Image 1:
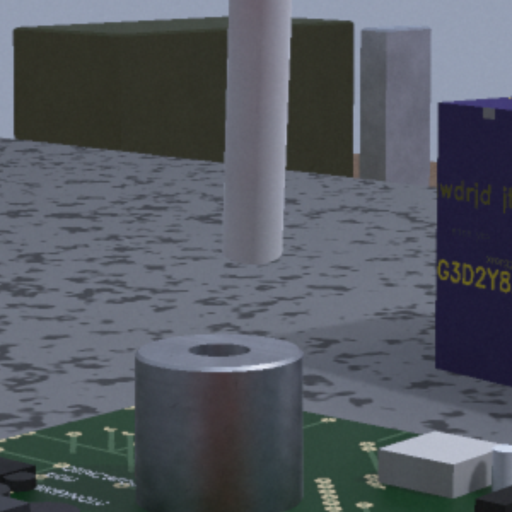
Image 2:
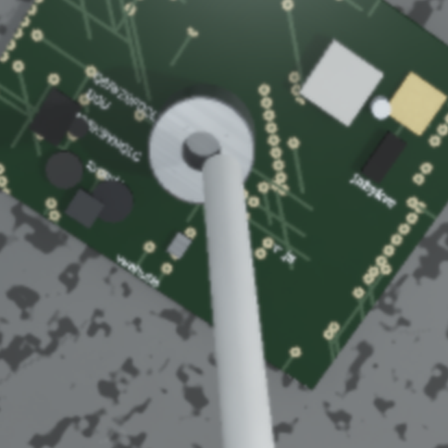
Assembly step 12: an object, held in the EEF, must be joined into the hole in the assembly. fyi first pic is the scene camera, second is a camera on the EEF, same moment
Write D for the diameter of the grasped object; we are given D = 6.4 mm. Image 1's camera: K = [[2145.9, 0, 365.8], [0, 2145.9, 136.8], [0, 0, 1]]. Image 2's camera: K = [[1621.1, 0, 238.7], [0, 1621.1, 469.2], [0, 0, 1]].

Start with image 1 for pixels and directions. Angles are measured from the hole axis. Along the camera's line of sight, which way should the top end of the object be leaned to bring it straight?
Away from the camera
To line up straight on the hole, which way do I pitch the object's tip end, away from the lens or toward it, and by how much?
Toward the lens, 17.2°
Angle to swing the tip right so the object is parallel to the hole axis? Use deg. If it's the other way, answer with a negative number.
1.5
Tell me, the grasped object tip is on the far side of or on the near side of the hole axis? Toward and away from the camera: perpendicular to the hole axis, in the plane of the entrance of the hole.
Near side
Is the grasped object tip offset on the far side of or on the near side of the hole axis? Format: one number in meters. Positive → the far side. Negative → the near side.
-0.0019
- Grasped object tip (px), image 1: (252, 250)
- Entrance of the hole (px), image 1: (219, 350)
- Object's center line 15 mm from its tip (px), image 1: (256, 122)
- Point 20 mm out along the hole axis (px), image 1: (219, 168)
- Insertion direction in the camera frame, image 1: [-0.01, 0.99, 0.11]
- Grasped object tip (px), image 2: (221, 171)
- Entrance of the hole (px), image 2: (201, 151)
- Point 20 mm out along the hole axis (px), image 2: (196, 172)
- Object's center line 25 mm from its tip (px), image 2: (229, 247)
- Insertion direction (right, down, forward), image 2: [0.01, -0.35, 0.93]
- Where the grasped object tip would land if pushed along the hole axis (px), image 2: (223, 159)
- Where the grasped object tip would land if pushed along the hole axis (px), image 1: (251, 353)
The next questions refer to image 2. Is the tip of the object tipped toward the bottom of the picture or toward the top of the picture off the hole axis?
Up
